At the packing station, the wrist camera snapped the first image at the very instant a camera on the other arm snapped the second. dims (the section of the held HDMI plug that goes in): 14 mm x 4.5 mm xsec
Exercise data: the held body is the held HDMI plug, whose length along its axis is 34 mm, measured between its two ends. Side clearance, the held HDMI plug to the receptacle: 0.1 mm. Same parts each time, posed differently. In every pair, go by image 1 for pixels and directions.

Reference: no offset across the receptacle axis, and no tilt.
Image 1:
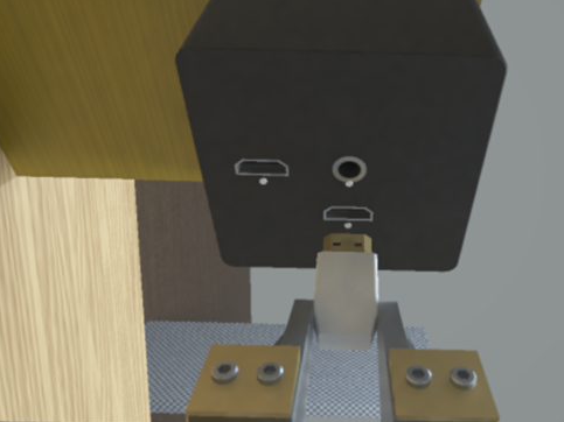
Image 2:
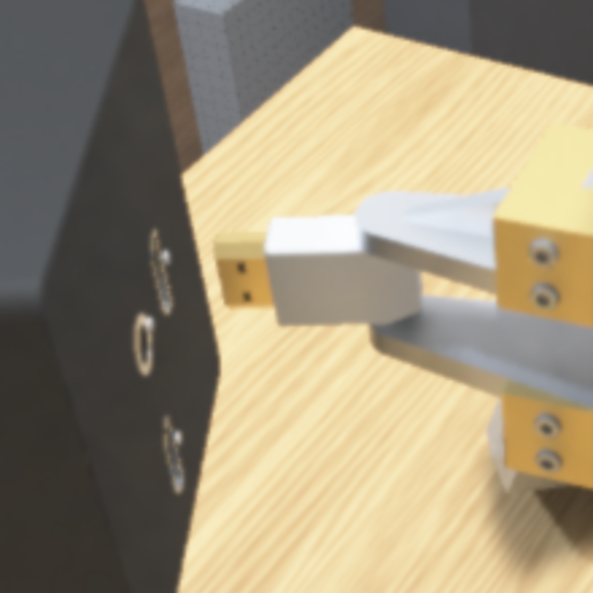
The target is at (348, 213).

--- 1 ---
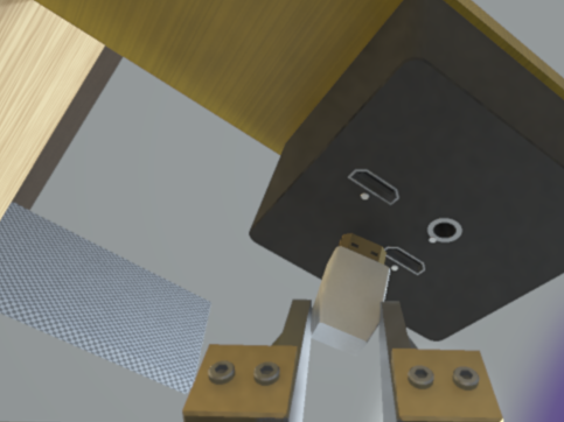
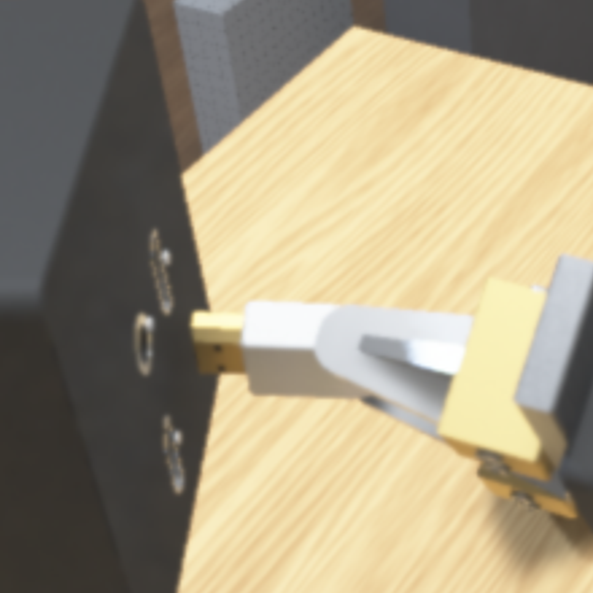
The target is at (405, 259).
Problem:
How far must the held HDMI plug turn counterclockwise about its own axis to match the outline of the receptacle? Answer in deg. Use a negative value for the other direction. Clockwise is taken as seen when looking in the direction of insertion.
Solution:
-15
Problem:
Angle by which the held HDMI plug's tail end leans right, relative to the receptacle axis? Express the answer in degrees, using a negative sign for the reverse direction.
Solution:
-4
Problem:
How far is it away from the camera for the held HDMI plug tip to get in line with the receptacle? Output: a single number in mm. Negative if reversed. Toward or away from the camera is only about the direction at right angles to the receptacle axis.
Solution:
9

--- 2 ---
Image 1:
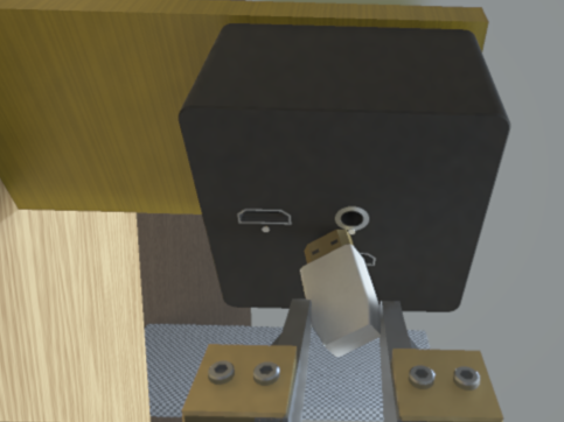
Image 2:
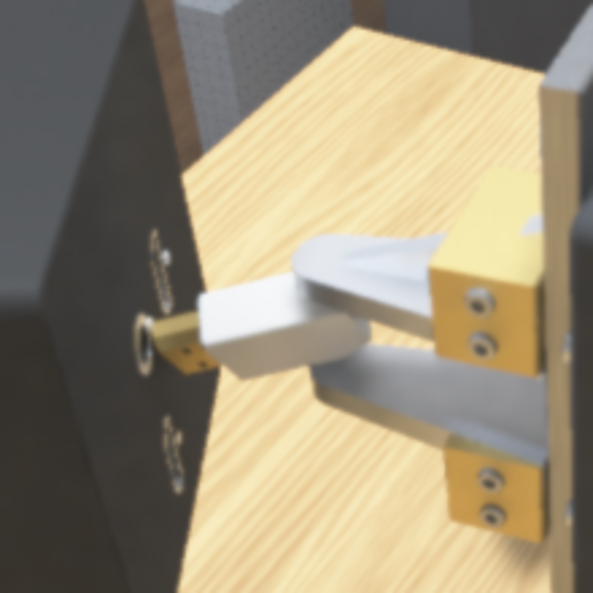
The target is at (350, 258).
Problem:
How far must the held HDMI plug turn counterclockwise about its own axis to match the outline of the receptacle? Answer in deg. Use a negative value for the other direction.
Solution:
-26
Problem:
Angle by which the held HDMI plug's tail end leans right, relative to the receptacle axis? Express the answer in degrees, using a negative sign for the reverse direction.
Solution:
15
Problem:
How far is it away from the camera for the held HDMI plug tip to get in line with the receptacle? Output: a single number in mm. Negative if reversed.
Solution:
10

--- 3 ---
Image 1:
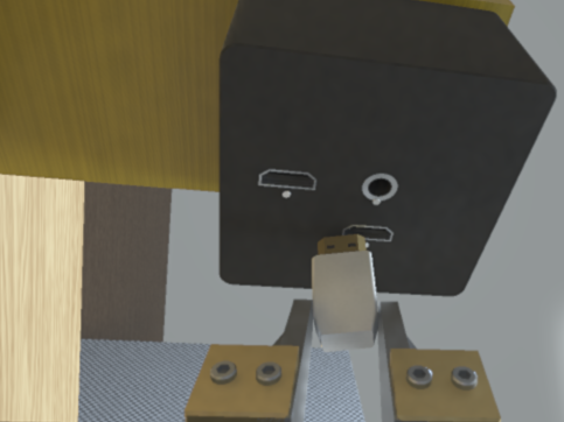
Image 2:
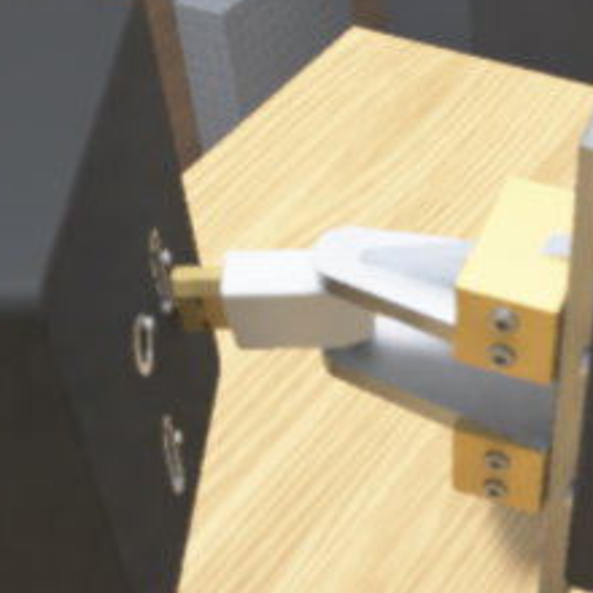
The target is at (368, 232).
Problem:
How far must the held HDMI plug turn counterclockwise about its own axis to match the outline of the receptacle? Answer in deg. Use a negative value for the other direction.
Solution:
-14
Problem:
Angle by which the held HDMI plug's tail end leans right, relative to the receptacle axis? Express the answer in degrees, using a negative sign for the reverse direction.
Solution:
0
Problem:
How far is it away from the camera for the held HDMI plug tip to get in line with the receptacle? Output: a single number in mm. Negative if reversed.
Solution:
-1

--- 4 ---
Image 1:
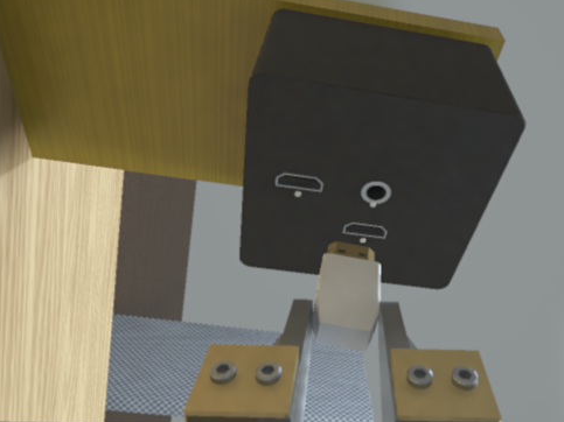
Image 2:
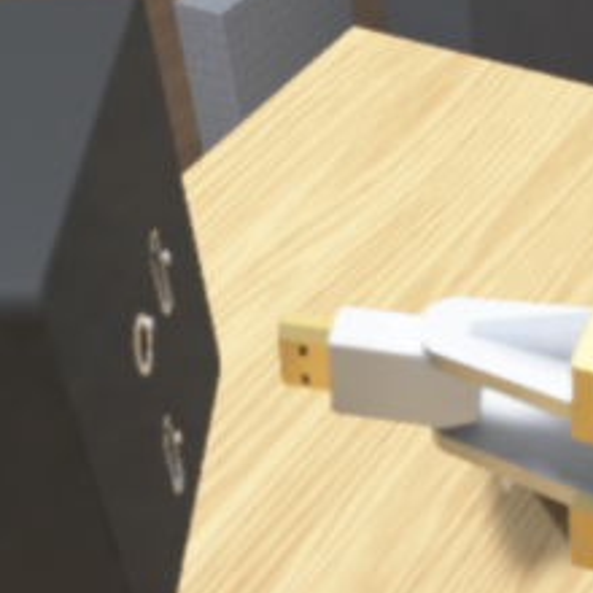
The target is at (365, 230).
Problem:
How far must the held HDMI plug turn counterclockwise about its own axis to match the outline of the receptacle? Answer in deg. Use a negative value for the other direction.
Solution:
0
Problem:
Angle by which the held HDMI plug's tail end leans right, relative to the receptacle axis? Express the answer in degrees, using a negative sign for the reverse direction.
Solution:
-3
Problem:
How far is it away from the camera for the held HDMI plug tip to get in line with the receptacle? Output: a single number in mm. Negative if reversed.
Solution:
14

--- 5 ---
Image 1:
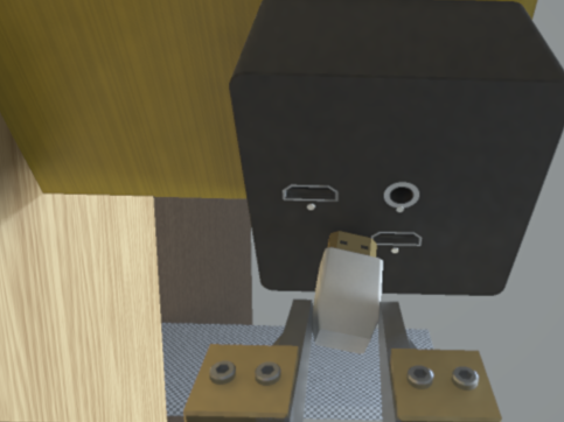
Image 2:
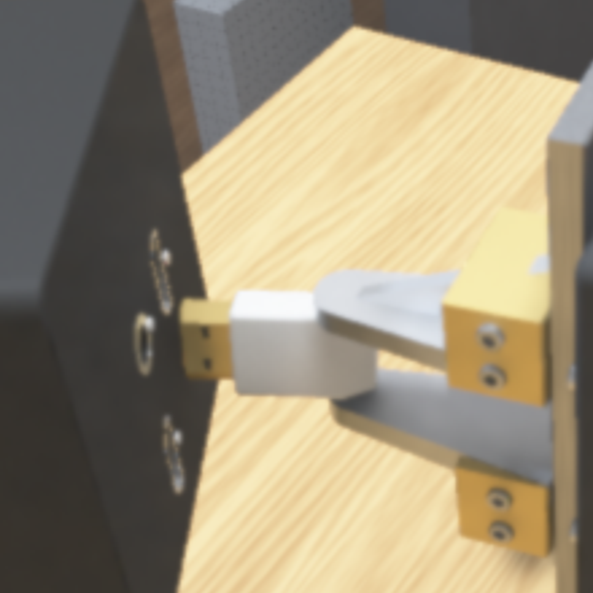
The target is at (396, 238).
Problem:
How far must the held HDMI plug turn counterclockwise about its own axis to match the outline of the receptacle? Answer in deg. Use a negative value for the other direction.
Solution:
12
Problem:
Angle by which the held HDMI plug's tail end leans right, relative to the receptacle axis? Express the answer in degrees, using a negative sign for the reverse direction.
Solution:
-4
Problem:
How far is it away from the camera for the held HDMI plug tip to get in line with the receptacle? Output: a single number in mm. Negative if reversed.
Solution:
2
